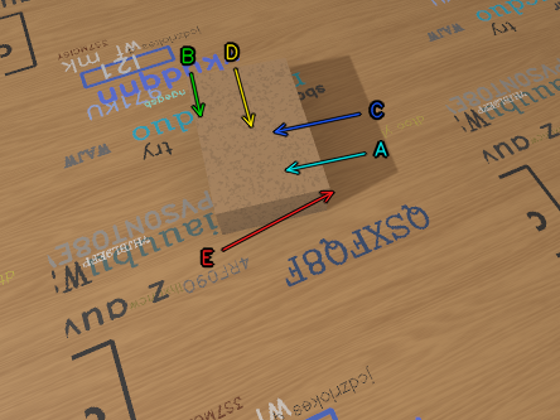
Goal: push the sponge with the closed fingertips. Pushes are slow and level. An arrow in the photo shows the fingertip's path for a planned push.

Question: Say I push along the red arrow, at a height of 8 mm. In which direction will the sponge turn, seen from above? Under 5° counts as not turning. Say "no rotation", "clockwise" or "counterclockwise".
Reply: counterclockwise
